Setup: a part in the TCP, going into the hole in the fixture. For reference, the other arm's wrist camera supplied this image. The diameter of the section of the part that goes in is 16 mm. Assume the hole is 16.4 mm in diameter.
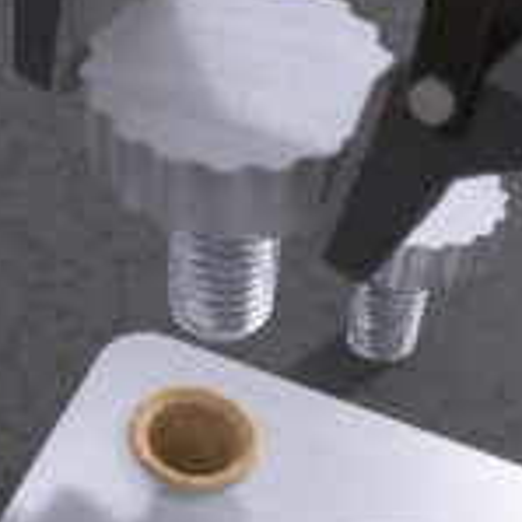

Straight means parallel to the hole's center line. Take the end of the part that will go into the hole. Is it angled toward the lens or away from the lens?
Away from the lens
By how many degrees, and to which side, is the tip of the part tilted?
6° to the right
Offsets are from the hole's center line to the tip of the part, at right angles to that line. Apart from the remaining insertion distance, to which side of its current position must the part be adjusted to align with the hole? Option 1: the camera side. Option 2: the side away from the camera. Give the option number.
1
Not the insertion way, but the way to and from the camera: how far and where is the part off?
1.7 mm too far from the camera
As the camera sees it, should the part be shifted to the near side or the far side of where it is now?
the near side
